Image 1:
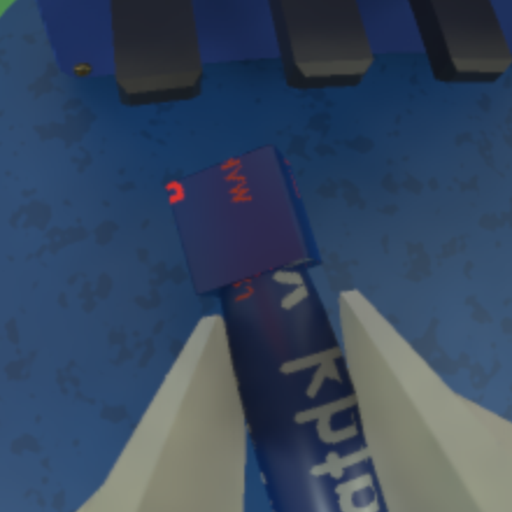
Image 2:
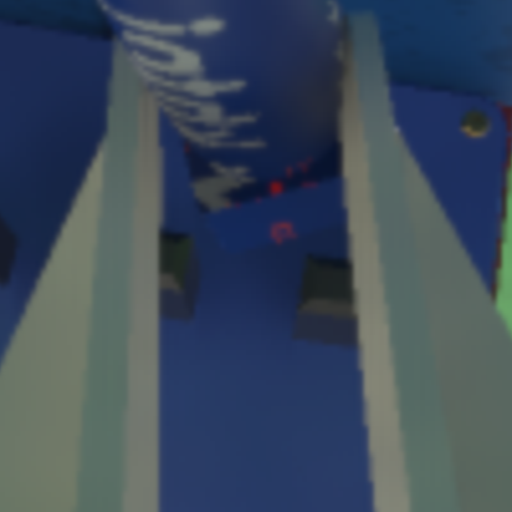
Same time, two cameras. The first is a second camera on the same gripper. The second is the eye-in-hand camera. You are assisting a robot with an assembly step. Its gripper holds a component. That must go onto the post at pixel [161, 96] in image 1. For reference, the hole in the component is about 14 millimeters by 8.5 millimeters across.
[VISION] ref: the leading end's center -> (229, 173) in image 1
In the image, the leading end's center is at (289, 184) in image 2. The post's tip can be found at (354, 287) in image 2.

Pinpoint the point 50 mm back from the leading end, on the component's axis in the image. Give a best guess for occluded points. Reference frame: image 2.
(227, 8)

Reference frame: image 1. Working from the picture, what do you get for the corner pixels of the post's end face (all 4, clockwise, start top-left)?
(128, 93), (192, 86), (192, 99), (130, 106)

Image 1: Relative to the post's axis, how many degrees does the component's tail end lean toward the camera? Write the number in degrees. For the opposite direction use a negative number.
-1

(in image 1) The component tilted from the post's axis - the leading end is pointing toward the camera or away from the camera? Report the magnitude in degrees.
toward, 1°

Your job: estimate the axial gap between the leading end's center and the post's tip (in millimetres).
10.6 mm

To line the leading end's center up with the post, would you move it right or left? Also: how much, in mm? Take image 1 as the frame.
left, 9.0 mm

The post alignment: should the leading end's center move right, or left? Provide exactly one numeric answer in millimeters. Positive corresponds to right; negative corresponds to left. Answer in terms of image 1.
-9.0

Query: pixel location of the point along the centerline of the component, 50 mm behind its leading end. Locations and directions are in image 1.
(319, 472)

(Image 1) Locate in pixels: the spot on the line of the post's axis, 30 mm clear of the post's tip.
(186, 287)

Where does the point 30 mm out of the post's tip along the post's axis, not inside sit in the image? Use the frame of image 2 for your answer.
(375, 233)

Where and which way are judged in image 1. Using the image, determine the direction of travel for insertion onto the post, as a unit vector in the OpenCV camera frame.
[-0.16, -0.97, 0.16]

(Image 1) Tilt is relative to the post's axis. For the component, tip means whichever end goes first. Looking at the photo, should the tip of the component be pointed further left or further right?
It should be pointed further right.

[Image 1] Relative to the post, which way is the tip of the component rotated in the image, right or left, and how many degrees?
Left, 7 degrees

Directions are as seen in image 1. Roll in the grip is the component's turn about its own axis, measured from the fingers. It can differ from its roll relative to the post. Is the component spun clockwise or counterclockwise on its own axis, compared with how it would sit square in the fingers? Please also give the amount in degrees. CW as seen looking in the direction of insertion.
counterclockwise, 12°

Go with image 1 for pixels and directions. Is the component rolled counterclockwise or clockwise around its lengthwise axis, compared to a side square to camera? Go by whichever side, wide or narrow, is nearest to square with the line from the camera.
counterclockwise

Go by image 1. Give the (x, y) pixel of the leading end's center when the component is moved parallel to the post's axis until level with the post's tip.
(220, 115)

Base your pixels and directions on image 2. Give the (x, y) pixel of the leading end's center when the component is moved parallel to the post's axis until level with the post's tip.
(287, 206)

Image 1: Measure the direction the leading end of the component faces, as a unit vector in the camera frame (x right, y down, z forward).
[-0.28, -0.95, 0.13]

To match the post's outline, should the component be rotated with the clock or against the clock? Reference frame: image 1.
with

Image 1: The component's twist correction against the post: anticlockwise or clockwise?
The twist correction is clockwise.

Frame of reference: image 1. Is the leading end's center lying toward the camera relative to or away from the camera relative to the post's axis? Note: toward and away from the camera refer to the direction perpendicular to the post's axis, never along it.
away

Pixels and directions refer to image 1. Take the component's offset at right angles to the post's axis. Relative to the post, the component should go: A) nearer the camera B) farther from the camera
A

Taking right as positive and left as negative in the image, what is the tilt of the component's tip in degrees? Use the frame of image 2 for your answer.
7°

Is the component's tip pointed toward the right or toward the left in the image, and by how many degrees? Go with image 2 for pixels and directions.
Toward the right, 7°

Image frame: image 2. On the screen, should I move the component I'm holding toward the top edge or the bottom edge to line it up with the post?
bottom
